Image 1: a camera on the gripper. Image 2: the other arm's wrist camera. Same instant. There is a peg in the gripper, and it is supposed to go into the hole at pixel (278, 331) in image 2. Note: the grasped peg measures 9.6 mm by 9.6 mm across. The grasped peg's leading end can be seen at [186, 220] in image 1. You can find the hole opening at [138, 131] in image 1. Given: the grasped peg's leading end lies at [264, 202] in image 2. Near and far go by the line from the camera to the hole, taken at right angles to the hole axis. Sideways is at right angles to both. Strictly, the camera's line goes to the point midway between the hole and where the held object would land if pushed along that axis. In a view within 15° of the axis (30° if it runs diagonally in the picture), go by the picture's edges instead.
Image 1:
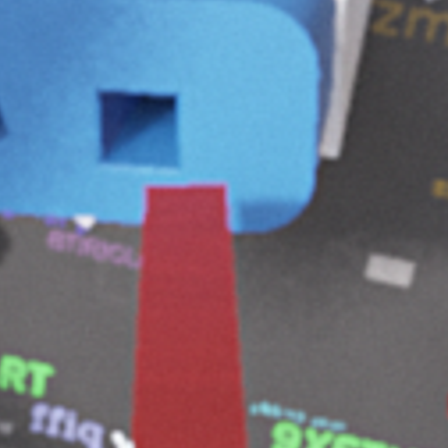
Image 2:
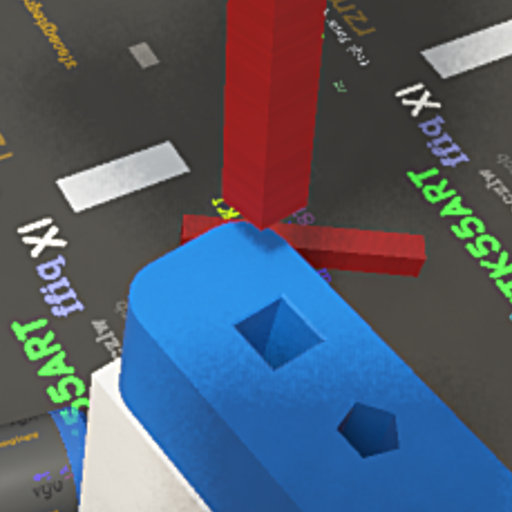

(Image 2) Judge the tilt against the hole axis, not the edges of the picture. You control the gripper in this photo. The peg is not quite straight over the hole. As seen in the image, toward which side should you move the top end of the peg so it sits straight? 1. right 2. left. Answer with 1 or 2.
1

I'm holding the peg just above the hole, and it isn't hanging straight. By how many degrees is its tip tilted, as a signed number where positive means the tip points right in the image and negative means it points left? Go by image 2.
9°

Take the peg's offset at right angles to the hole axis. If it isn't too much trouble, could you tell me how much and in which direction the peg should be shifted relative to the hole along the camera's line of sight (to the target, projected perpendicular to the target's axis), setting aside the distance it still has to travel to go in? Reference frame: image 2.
7.5 mm toward the camera

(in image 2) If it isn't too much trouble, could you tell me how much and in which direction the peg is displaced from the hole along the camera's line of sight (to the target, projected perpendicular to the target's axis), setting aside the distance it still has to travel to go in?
7.5 mm away from the camera

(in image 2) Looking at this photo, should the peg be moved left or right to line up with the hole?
It should be moved right.

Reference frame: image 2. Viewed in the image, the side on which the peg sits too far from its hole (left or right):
Left

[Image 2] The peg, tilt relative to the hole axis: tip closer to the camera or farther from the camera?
closer

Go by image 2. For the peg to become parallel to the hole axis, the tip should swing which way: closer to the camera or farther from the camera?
farther
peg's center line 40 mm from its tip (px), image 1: [188, 422]
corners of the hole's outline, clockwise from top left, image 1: [97, 91], [177, 96], [178, 171], [100, 165]
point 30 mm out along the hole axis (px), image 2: [313, 222]
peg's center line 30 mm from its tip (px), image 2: [273, 44]
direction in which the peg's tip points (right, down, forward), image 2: [0.08, 0.66, 0.74]
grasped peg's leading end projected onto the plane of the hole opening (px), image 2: [242, 285]
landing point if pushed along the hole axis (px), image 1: [218, 144]
